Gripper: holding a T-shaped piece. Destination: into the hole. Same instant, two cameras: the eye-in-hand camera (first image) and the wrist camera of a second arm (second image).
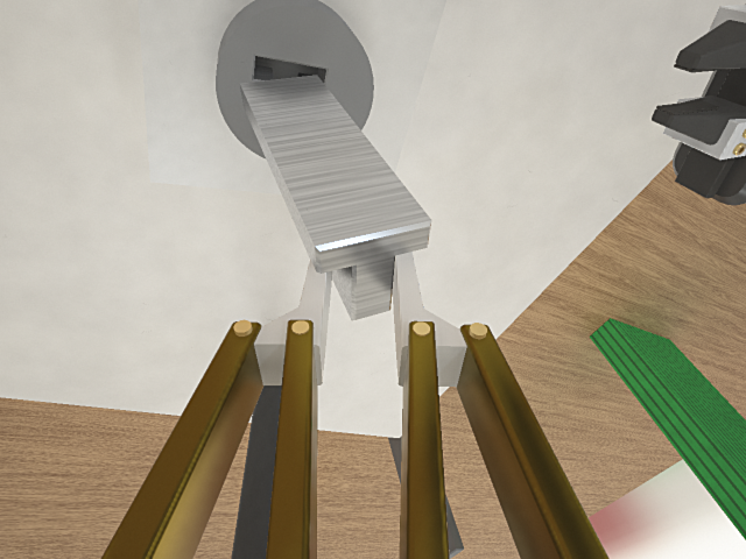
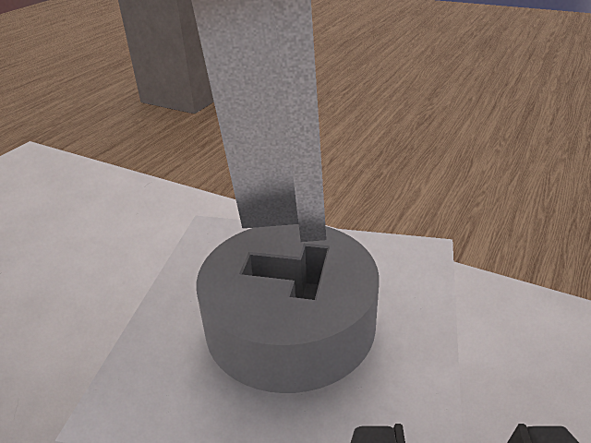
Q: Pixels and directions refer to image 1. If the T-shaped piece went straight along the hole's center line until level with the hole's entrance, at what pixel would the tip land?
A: [278, 96]
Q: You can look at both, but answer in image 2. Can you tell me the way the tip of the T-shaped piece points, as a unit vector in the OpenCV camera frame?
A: [0.09, 0.71, 0.70]
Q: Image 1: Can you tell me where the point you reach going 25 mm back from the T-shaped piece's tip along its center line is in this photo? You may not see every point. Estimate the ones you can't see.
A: [294, 137]
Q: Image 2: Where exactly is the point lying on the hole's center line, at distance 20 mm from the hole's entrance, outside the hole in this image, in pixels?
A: [281, 235]
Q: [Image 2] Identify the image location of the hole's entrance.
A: [283, 266]
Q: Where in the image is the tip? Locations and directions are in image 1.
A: [282, 115]
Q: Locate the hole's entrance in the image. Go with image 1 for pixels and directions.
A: [287, 98]
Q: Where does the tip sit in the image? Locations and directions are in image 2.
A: [283, 215]
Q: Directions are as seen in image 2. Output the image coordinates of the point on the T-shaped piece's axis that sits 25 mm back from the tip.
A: [277, 175]
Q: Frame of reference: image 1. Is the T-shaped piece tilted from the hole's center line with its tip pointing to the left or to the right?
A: Left
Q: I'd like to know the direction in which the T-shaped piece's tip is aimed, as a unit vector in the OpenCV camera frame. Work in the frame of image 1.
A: [-0.37, -0.66, 0.66]
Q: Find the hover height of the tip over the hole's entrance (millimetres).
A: 28
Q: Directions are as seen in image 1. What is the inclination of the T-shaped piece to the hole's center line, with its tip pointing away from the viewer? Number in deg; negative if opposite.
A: -4
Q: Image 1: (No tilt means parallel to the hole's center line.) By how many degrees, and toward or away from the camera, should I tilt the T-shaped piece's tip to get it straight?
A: 4 degrees, away from the camera.
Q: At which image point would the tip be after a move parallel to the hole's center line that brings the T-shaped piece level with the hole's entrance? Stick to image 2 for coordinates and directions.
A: [286, 260]
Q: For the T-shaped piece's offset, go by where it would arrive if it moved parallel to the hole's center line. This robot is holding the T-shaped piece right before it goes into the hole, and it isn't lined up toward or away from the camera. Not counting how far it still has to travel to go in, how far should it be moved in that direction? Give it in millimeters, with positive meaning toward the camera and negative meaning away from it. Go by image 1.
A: -2 mm
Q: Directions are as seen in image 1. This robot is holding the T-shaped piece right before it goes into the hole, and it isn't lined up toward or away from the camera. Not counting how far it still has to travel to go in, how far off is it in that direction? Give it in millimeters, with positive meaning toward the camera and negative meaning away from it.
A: +2 mm
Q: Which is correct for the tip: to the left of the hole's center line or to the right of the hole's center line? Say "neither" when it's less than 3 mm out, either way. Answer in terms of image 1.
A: Left
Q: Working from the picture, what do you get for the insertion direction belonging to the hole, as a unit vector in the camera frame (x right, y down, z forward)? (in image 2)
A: [0.04, 0.81, 0.58]
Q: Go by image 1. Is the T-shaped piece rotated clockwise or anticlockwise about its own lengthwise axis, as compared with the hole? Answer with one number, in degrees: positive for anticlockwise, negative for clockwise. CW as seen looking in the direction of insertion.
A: +13
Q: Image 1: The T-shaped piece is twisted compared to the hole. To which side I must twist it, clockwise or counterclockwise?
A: Clockwise
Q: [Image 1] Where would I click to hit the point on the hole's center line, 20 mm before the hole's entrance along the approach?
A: [290, 112]
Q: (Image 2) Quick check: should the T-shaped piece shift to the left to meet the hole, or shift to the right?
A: It should shift to the left.
